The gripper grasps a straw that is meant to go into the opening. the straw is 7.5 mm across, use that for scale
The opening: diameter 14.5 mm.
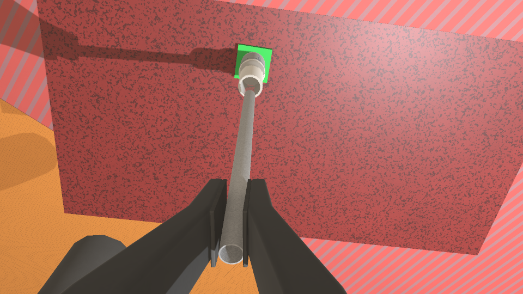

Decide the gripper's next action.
It's lined up and straight, so push it straight in.

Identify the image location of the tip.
(249, 95)

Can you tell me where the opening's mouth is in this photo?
(250, 86)

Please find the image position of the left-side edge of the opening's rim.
(240, 85)

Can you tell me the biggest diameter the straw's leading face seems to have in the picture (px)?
11 px

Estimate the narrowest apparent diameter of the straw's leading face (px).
10 px

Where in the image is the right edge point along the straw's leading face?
(255, 96)

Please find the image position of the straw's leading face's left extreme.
(244, 94)

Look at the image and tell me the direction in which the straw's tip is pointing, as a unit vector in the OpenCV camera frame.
[0.00, -0.42, 0.91]

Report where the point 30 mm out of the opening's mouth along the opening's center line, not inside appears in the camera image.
(248, 99)

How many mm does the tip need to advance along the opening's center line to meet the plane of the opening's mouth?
Can't tell exactly at this size: about 0 to 23 mm. A closer look would help.

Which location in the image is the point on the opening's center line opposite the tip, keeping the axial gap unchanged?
(249, 93)

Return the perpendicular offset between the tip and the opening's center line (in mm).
1.6 mm
